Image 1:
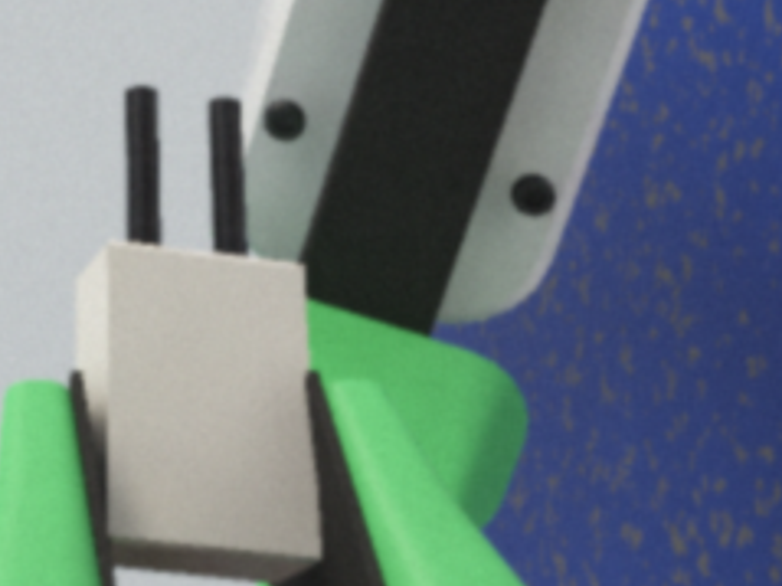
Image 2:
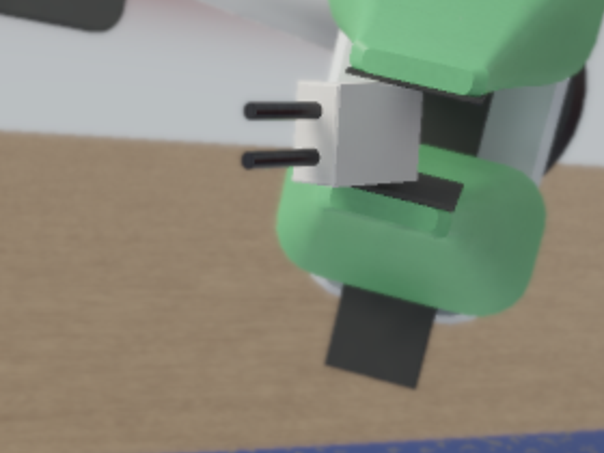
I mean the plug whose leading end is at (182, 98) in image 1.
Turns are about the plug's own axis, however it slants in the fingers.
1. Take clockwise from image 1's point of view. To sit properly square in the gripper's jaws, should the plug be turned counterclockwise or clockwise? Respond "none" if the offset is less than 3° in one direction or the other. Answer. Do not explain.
Counterclockwise
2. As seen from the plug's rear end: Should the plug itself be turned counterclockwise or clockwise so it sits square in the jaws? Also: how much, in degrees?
9° counterclockwise
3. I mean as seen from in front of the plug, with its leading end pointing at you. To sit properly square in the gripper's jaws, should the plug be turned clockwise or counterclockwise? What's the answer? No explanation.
Clockwise
